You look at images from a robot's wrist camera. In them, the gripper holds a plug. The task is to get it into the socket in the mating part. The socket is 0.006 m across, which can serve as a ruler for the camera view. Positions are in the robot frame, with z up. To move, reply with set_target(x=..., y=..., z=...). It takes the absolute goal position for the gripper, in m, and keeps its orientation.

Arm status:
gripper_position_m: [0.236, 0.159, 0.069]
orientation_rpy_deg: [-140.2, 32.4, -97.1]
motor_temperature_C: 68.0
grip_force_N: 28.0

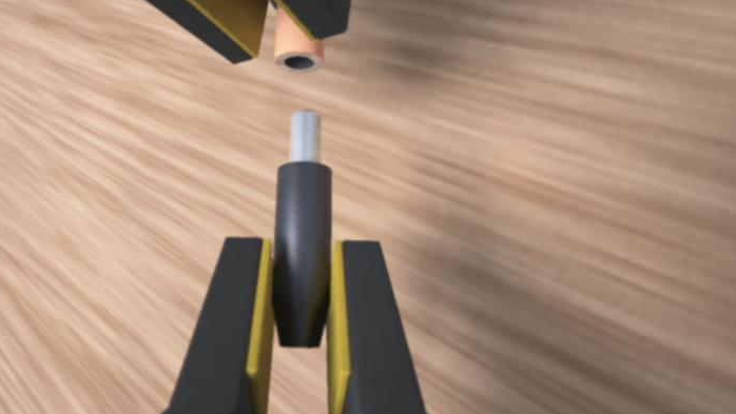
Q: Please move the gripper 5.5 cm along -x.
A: set_target(x=0.181, y=0.159, z=0.069)

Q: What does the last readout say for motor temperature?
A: 68.0 C
